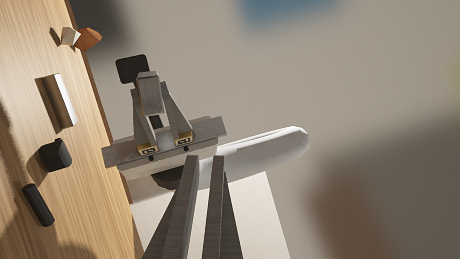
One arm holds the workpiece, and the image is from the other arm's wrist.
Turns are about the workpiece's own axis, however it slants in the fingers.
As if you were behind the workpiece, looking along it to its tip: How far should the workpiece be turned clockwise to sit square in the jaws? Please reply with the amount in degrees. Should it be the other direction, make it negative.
6.2
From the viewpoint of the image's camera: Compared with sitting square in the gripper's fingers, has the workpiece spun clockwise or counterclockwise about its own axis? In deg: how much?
6.2° clockwise
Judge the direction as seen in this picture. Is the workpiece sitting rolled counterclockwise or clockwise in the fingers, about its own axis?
Clockwise
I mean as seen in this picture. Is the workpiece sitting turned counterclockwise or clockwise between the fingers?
Clockwise
